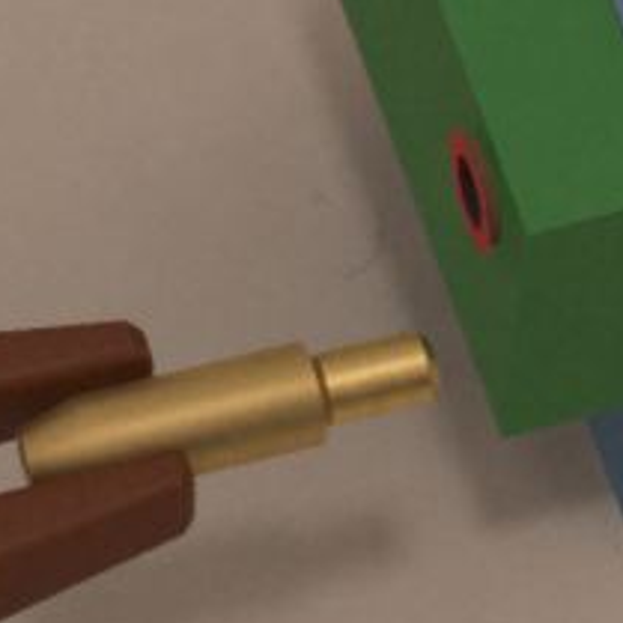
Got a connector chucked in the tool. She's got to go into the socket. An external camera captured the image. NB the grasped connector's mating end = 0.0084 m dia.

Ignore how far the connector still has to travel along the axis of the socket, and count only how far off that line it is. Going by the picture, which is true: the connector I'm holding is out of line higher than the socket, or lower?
lower

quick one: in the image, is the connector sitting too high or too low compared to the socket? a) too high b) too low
b

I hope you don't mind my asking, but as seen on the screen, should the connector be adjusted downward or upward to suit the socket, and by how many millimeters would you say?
Upward, 17 mm

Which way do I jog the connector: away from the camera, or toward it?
toward

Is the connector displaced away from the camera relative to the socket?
Yes
